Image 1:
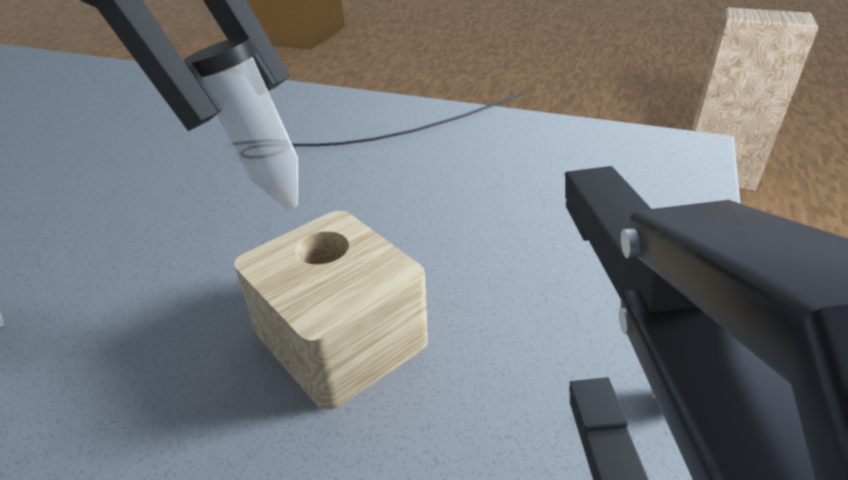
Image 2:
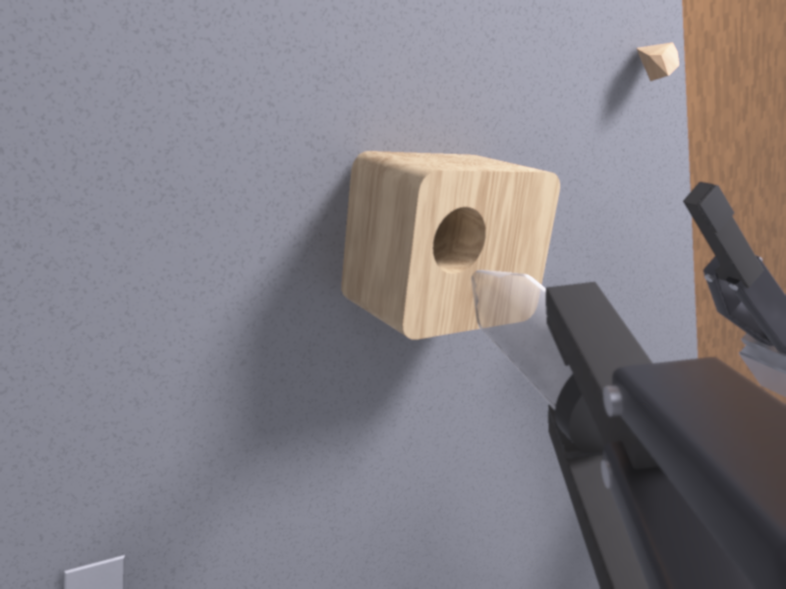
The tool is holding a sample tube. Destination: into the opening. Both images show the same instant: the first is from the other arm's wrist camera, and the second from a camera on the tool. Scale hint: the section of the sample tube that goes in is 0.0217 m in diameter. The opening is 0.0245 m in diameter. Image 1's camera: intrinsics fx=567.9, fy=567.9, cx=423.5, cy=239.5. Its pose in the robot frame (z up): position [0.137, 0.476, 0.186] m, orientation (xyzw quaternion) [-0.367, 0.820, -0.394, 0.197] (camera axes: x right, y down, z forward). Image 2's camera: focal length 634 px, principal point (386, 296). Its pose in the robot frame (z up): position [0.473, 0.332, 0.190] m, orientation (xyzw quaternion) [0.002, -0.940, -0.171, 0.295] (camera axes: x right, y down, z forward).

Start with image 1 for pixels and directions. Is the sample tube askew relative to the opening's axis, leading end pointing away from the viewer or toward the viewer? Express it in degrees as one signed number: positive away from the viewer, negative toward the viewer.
-8.1
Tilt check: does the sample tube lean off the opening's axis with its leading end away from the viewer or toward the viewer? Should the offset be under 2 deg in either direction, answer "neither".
toward
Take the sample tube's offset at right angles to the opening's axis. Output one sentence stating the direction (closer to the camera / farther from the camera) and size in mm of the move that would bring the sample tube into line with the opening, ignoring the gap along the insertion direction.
Move it 5.4 mm closer to the camera.
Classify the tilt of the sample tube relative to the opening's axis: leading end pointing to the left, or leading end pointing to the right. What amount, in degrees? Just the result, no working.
right, 12.5 deg
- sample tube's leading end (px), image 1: (292, 206)
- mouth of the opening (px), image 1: (322, 247)
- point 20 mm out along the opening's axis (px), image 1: (315, 211)
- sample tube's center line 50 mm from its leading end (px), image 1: (240, 99)
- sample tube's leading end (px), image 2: (478, 277)
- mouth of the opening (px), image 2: (460, 240)
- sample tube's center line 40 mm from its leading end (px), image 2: (545, 341)
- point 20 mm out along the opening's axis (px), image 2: (498, 256)
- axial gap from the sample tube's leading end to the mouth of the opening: 21.3 mm
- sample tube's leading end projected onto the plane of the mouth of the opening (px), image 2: (437, 259)
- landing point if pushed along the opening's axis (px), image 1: (300, 244)
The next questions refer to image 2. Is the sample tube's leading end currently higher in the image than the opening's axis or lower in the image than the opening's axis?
lower
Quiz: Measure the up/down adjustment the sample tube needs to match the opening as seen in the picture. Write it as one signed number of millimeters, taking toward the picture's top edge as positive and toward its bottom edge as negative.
+9.0 mm
